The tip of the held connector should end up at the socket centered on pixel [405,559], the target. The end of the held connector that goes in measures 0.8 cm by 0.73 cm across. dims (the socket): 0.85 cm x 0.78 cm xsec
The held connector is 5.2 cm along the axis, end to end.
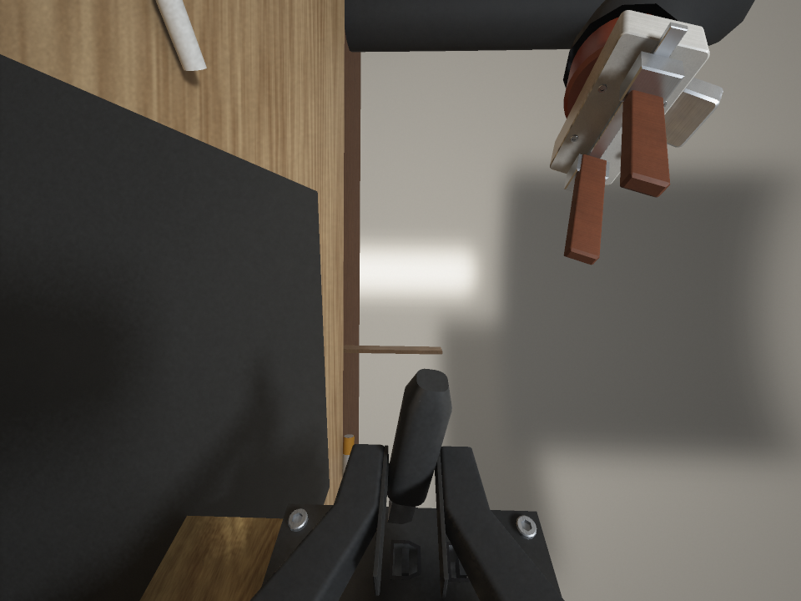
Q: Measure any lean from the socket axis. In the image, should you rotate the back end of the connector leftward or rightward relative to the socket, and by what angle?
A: Leftward, 9.4°
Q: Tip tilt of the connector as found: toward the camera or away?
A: As found, the tip is tilted 4.8° toward the camera.
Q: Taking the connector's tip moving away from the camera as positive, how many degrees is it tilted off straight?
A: -4.8°
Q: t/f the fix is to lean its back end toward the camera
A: true
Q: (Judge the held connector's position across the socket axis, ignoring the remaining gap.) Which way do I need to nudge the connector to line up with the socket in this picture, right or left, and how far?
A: Right, 1.5 mm
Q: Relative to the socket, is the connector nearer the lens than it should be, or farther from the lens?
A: Farther
